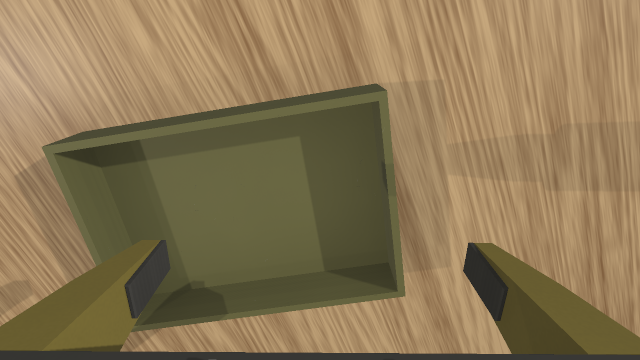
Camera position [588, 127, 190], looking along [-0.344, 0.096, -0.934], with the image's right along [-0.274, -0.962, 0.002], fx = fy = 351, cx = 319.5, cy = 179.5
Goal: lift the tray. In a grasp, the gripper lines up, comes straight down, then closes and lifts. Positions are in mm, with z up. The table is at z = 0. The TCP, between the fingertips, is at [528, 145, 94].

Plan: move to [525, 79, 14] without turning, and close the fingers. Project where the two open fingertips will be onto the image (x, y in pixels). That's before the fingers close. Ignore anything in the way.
[350, 144] and [533, 145]

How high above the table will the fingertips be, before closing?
14 mm

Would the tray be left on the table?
No.

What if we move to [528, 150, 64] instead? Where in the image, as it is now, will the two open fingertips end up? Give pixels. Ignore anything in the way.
[187, 215] and [423, 217]

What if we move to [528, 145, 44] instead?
[212, 193] and [422, 195]

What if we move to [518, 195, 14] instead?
[150, 210] and [321, 212]

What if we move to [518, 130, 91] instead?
[225, 265] and [510, 267]

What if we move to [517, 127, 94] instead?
[234, 269] and [524, 272]

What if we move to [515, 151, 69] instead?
[194, 250] and [431, 252]

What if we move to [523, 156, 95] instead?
[143, 275] and [435, 277]

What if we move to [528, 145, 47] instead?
[211, 195] and [424, 197]
